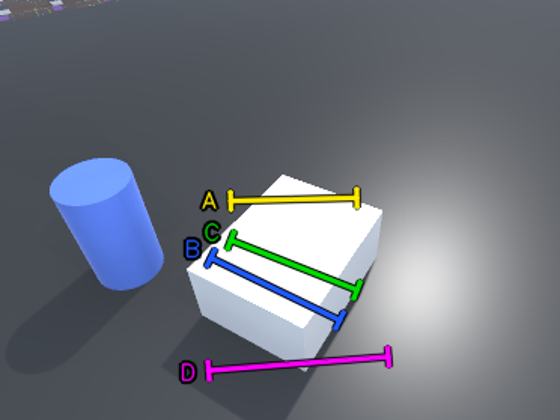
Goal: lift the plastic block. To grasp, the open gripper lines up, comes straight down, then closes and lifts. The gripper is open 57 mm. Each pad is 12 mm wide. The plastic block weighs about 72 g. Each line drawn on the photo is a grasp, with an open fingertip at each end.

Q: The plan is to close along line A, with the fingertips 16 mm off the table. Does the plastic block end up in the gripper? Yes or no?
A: No
